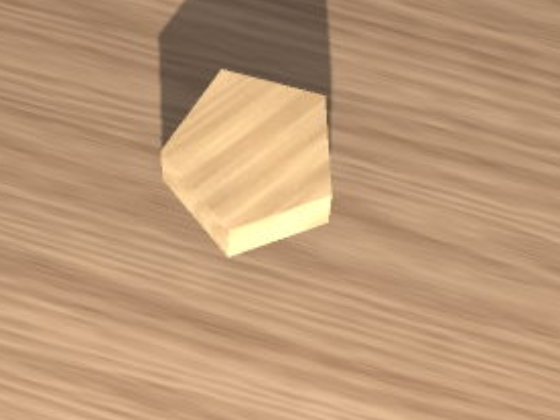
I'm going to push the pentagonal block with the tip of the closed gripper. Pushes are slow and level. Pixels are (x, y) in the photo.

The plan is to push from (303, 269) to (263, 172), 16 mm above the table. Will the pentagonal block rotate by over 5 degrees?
No.
